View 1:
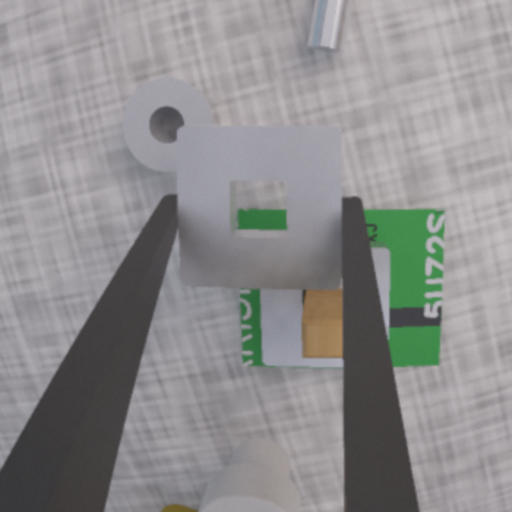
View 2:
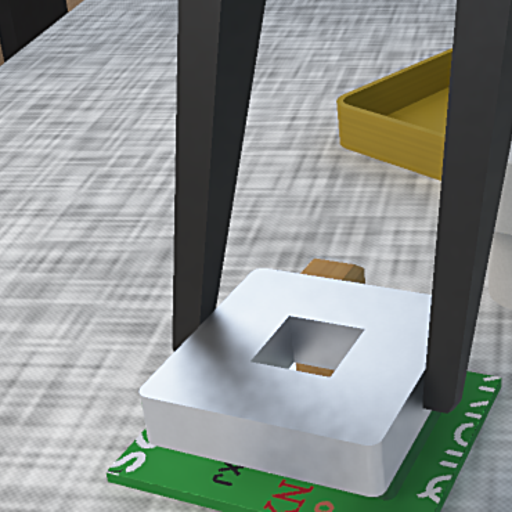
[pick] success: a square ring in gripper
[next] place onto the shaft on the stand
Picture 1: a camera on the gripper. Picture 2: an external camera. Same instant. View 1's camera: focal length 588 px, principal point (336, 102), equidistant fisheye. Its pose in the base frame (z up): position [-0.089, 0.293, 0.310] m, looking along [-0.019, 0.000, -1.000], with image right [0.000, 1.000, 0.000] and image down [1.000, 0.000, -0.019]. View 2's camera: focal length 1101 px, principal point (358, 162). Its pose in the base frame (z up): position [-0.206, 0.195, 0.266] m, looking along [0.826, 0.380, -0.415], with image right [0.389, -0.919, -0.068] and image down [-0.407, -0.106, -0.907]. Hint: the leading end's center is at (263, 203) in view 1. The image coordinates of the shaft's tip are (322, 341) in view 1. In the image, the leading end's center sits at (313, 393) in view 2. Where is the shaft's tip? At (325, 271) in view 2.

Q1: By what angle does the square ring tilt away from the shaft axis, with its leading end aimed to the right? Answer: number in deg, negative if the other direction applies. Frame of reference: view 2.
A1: 0.0
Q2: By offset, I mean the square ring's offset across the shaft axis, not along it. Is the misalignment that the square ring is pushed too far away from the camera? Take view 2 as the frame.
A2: No
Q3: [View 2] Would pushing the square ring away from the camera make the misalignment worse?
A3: No
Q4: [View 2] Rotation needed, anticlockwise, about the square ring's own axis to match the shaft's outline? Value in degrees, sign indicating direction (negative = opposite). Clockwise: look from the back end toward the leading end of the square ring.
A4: 0.0
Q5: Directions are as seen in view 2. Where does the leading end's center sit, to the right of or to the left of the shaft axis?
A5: Left
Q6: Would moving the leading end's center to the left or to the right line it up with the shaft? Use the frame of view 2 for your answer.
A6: Right
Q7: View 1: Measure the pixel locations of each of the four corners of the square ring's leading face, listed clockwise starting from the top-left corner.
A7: (186, 125), (341, 125), (341, 279), (189, 275)
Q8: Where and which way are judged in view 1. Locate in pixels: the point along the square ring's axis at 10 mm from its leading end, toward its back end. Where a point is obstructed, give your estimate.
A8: (258, 209)
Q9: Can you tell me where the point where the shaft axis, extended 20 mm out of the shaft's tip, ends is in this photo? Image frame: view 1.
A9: (321, 369)
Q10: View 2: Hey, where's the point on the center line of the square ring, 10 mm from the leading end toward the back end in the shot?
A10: (308, 346)
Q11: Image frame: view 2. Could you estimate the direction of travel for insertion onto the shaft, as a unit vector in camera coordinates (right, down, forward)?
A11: [0.07, 0.91, 0.42]
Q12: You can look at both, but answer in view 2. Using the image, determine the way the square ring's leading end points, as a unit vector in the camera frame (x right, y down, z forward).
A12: [0.07, 0.91, 0.42]
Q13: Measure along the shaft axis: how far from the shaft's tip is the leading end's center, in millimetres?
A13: 1 mm
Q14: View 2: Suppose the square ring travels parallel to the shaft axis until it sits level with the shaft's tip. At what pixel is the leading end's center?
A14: (314, 398)
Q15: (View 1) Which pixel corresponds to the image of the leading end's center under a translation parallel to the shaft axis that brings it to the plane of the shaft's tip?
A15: (263, 203)
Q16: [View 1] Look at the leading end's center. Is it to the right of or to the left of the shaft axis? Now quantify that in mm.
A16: Left, 27 mm
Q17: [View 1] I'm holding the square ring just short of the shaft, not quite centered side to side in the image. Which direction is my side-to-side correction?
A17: Rightward.
